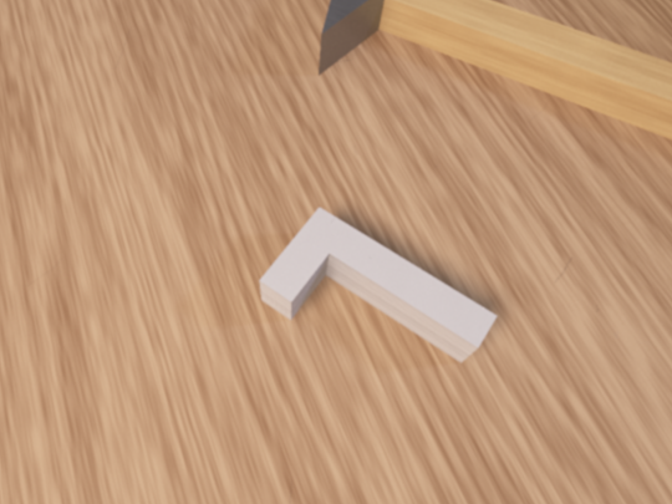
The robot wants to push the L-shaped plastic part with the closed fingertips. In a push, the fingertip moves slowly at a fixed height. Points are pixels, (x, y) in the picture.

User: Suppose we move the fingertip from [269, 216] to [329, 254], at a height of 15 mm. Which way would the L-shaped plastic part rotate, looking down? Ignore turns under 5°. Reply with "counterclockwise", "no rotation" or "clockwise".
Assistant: no rotation
